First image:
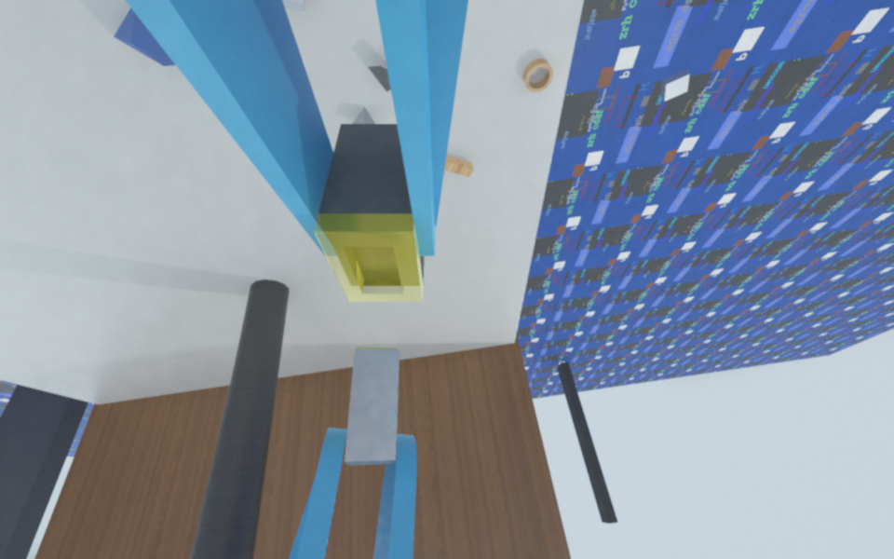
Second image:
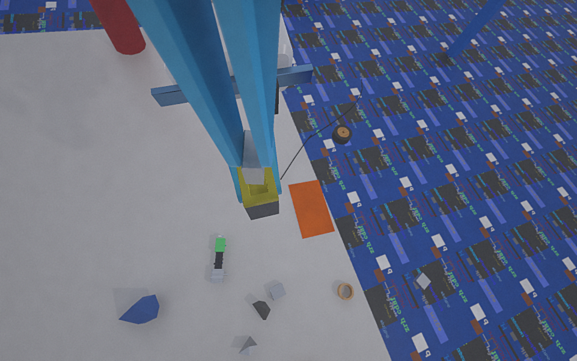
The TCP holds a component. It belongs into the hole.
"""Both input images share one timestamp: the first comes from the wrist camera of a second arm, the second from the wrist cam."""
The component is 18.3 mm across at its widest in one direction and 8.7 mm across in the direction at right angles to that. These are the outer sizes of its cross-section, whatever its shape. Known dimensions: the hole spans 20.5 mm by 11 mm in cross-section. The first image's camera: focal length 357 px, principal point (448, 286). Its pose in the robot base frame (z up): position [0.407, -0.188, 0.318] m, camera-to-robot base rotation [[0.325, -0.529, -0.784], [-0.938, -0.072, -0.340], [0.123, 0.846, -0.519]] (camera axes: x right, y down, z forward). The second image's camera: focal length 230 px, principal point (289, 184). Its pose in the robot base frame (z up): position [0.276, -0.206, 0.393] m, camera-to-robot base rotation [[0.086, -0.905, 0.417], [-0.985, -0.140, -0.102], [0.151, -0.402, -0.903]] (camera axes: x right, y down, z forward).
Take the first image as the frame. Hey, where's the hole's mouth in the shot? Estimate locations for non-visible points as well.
(376, 272)
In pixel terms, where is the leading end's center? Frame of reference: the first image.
(374, 358)
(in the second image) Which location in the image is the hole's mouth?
(256, 178)
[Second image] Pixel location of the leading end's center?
(255, 167)
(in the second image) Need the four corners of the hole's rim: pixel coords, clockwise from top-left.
(244, 164), (261, 161), (268, 191), (250, 196)
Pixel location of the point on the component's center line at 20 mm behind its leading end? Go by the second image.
(253, 150)
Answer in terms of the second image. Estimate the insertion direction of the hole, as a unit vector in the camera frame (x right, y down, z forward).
[-0.03, 0.37, 0.93]
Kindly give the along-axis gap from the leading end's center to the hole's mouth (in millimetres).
20.4 mm
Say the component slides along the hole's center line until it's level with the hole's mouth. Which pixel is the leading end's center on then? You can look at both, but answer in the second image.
(259, 182)
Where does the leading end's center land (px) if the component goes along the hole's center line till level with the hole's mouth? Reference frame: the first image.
(383, 280)
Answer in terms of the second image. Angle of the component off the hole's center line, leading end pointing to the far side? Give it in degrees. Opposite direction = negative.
+5.1
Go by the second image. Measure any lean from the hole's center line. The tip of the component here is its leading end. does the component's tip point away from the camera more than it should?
yes
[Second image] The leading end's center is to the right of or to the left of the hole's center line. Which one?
Right
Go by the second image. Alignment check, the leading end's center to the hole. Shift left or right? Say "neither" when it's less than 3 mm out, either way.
neither
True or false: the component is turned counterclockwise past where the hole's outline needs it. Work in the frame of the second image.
False
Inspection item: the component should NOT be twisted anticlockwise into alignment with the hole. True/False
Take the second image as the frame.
False
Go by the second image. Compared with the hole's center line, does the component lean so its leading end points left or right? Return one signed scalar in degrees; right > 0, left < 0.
-1.5
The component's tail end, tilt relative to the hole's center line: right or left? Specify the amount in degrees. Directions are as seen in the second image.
Right, 1.5°
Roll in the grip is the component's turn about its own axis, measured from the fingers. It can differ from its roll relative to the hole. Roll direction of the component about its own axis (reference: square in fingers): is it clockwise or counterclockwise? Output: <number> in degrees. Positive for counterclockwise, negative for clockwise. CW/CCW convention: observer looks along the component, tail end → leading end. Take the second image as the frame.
+0.7
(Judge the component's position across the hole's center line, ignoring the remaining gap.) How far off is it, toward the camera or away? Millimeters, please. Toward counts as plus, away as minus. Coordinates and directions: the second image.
+3.4 mm
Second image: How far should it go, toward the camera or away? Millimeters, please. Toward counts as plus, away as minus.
-3.4 mm
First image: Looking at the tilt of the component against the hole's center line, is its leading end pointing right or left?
Left
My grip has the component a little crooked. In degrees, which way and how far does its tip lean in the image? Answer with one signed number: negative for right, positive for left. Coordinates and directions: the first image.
2.7°
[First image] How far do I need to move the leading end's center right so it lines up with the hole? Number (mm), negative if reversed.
-2.0
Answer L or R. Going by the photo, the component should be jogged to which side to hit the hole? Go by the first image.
L
